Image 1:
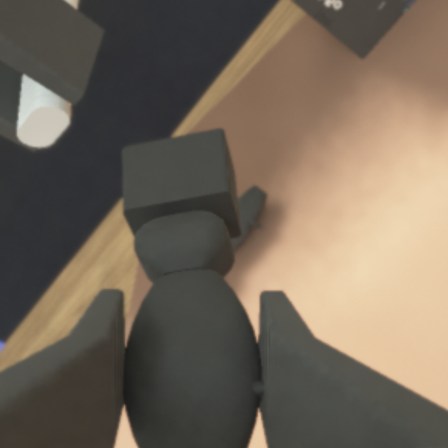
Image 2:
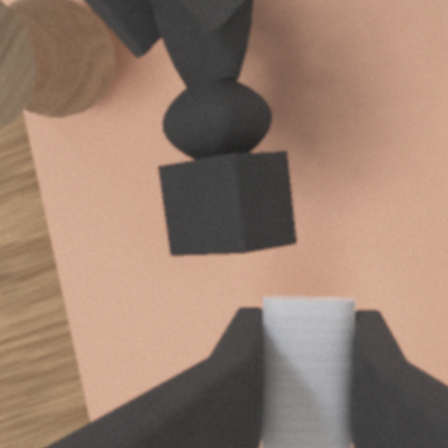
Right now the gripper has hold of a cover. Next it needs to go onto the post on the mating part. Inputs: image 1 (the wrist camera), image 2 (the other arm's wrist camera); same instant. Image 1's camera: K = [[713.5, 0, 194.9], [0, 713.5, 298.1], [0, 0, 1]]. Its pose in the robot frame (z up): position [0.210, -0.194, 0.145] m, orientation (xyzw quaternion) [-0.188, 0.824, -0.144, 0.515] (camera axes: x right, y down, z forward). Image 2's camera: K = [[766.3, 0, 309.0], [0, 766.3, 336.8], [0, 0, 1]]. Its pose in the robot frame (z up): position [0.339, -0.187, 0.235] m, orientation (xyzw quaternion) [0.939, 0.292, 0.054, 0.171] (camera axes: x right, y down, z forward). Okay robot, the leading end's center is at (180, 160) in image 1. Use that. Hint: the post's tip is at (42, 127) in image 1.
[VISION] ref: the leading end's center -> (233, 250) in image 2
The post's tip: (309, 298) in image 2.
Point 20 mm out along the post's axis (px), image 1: (35, 211)
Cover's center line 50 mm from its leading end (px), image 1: (191, 382)
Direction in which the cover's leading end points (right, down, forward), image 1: [-0.05, -0.84, 0.54]
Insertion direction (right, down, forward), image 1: [-0.02, -0.91, 0.42]
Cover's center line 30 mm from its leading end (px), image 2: (211, 80)
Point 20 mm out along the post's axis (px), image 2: (312, 165)
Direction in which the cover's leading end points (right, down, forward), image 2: [0.11, 0.98, 0.19]
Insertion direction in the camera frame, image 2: [-0.02, 0.99, 0.13]
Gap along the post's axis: 6.6 mm
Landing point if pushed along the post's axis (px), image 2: (232, 286)
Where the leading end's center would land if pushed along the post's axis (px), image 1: (180, 134)
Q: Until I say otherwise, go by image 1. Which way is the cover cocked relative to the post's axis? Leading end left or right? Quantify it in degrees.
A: Left, 0.6 degrees
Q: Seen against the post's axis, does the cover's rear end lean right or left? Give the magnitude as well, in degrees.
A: Right, 0.6 degrees
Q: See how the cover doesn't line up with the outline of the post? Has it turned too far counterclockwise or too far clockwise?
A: clockwise
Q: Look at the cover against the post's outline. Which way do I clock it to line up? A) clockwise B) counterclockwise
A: B
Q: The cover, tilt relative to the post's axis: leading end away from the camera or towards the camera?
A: Away
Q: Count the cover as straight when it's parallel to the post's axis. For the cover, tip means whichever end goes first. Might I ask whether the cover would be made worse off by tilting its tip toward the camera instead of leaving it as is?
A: No
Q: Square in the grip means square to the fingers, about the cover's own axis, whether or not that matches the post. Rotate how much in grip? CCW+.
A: -12.9°
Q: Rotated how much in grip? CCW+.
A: +12.9°
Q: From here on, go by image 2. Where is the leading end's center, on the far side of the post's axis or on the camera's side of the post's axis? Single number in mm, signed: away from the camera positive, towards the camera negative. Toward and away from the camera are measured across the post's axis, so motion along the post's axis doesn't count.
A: +24.9
